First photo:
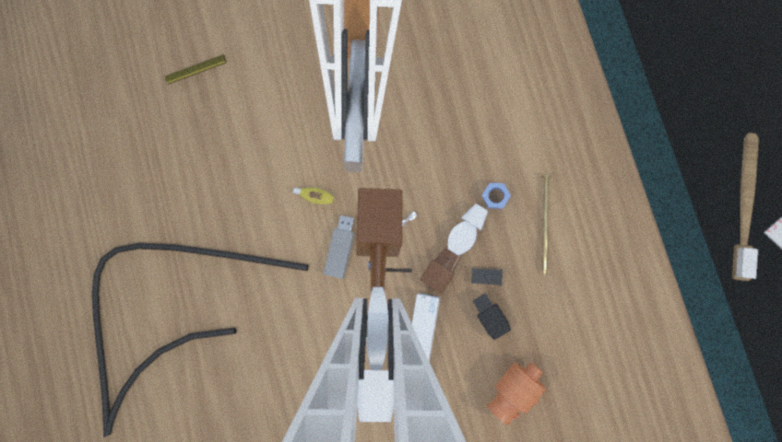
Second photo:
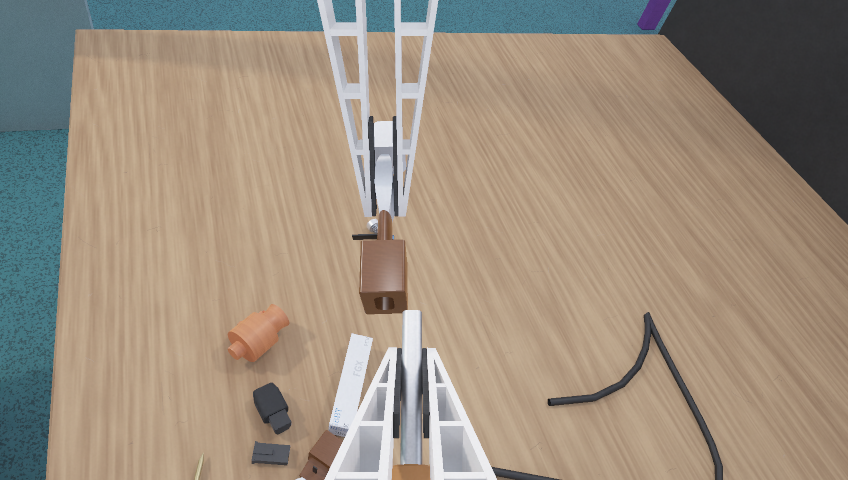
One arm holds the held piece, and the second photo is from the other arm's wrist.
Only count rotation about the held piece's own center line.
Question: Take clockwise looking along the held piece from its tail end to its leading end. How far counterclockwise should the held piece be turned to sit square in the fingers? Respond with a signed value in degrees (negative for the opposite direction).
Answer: 2.1
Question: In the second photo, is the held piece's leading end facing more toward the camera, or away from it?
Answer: Toward
